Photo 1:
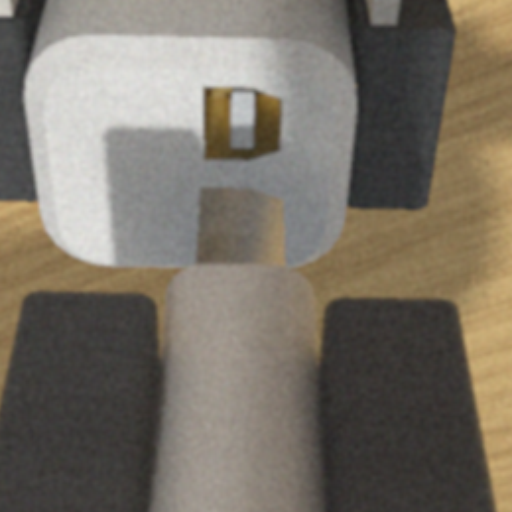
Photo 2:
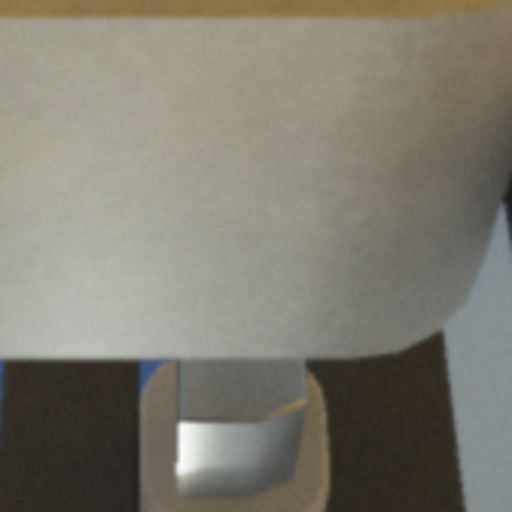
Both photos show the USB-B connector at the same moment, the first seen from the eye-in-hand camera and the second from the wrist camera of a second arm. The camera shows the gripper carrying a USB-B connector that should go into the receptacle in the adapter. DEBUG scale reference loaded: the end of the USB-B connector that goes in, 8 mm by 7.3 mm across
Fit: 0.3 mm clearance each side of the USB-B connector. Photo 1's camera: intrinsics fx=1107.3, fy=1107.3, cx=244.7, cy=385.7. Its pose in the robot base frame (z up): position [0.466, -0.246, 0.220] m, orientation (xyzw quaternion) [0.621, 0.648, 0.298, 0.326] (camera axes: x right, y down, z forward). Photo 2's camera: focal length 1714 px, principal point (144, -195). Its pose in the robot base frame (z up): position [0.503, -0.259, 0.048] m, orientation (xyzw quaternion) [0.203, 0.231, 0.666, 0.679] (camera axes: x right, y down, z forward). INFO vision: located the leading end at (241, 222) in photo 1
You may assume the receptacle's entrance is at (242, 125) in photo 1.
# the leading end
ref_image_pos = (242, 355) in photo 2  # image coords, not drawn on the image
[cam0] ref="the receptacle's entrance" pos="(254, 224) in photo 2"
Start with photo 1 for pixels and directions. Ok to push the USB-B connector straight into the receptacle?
Yes. It's lined up and straight, so push it straight in.
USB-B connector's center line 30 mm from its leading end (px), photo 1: (237, 484)
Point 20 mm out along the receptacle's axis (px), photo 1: (240, 253)
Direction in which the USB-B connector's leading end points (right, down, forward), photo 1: [0.01, -0.72, 0.69]
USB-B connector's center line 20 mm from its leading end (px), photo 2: (229, 483)
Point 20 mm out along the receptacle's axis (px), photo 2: (239, 385)
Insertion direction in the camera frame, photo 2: [0.00, -0.67, -0.74]
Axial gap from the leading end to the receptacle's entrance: 16 mm
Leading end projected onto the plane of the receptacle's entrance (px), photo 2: (254, 224)
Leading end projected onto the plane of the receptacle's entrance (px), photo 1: (242, 125)
